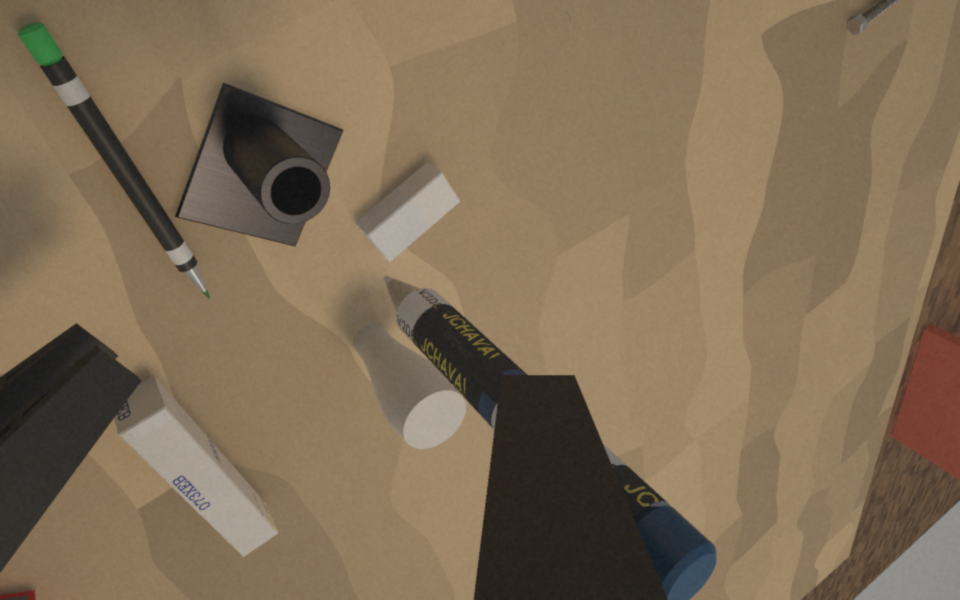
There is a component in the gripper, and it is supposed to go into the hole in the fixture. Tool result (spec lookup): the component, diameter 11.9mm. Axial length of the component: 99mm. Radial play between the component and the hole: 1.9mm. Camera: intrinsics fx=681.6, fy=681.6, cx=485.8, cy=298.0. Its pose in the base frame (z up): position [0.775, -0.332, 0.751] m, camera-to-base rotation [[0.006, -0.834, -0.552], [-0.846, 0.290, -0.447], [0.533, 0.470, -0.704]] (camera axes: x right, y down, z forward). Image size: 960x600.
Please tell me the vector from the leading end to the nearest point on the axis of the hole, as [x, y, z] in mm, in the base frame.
[1.6, 2.6, 0.0]
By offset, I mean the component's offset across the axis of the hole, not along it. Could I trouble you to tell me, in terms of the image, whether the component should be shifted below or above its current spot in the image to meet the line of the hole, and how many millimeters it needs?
Above, 2 mm
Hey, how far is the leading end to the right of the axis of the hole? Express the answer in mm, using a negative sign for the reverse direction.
3
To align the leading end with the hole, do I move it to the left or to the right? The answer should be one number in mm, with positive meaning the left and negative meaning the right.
3
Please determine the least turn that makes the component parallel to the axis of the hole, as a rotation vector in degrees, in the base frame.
[-1, -1, 0]
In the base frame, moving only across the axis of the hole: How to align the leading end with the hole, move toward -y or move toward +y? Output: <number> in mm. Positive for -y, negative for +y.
-3
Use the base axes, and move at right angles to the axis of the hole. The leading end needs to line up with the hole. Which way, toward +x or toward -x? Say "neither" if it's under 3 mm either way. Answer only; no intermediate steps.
neither
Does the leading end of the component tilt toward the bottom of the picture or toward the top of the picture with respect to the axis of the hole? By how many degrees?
down, 1°
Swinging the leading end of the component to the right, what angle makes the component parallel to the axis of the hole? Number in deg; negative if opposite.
1
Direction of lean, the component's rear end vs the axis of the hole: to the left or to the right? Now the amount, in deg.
right, 1°
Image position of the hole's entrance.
(296, 191)
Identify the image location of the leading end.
(385, 277)
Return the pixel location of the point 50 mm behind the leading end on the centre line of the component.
(499, 390)
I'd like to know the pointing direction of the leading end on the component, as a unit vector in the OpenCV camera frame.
[-0.54, -0.46, 0.71]
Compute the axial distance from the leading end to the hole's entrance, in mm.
57 mm
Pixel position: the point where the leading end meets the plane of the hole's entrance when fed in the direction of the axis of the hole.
(305, 194)
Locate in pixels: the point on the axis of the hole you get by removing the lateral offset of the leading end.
(375, 275)
